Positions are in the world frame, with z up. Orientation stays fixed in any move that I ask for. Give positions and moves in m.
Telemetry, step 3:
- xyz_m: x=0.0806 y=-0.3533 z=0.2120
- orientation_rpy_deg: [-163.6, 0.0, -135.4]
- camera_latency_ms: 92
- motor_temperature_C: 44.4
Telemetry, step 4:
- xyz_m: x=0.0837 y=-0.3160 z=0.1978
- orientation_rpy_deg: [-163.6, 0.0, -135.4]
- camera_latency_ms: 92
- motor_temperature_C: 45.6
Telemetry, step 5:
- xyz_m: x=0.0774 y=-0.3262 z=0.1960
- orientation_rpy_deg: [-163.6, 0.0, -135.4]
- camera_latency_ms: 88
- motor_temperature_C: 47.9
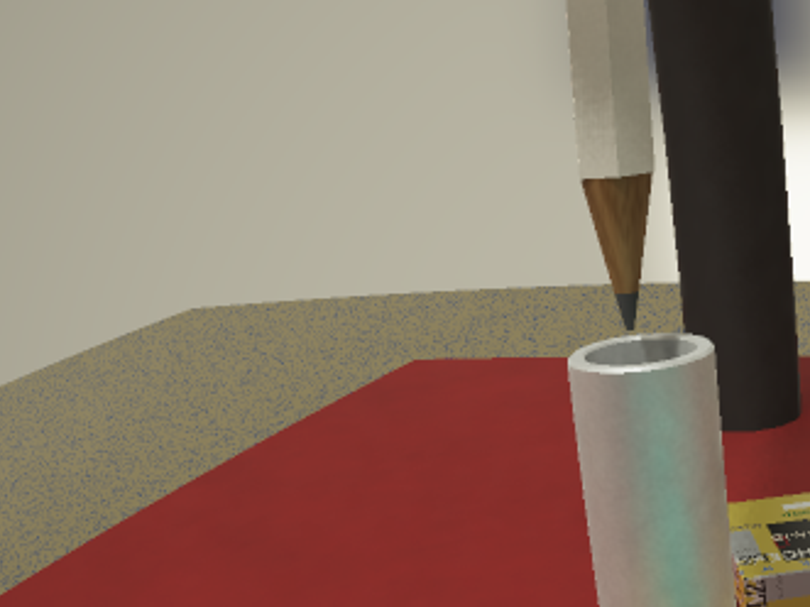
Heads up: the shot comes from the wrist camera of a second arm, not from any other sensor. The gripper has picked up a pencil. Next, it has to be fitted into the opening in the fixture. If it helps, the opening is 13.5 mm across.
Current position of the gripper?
x=0.0774 y=-0.3262 z=0.1960
